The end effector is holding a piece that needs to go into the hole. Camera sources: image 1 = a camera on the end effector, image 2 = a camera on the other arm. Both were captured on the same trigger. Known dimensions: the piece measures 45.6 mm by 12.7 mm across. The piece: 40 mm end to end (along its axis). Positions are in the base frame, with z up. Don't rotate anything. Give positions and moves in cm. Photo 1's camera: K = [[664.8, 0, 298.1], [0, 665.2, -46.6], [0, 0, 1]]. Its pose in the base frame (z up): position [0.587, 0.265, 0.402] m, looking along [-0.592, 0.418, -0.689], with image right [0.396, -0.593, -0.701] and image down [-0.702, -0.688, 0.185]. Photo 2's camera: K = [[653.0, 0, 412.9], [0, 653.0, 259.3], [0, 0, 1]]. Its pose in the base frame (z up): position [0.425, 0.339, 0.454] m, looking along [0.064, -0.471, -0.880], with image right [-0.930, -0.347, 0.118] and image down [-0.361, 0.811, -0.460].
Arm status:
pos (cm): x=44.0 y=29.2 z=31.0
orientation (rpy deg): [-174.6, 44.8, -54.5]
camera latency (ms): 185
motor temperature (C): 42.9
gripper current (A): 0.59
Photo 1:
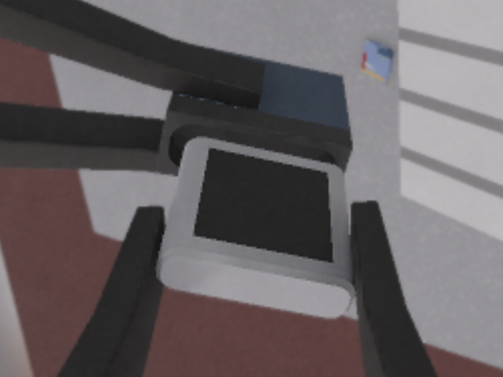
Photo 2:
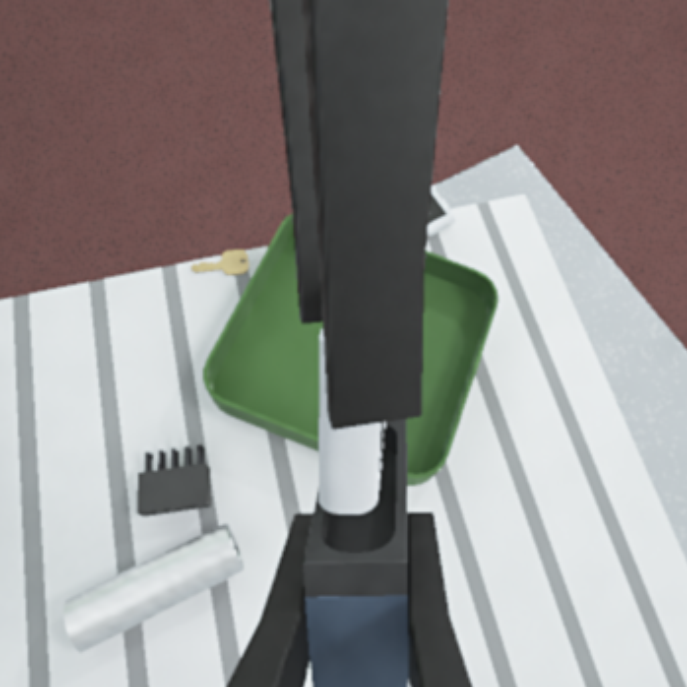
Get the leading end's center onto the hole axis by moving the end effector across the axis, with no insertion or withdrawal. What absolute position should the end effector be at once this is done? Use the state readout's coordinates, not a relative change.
x=43.8 y=29.3 z=31.2
